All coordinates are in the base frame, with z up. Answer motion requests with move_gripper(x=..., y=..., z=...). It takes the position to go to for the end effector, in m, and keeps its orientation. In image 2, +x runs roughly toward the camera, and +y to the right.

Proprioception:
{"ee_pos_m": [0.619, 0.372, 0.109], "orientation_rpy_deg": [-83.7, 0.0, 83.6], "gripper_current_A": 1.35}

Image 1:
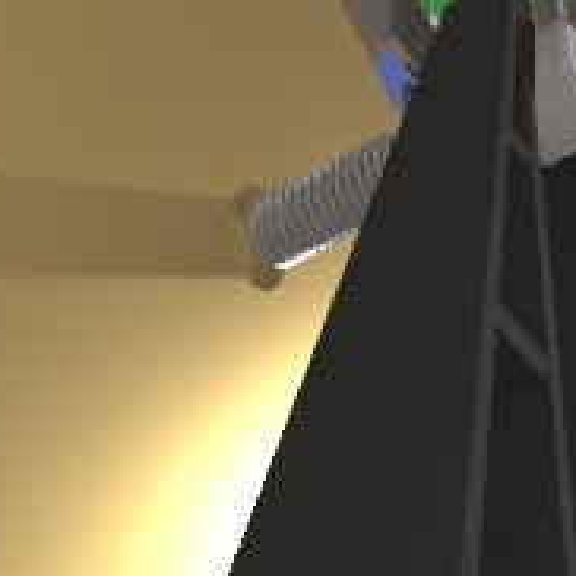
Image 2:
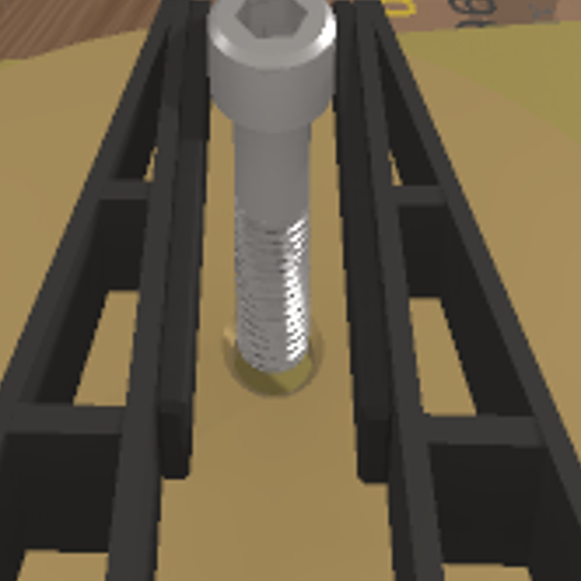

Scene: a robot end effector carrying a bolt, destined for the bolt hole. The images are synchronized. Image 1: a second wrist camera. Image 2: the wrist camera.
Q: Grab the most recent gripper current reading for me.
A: 1.35 A
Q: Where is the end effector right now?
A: [0.619, 0.372, 0.109]
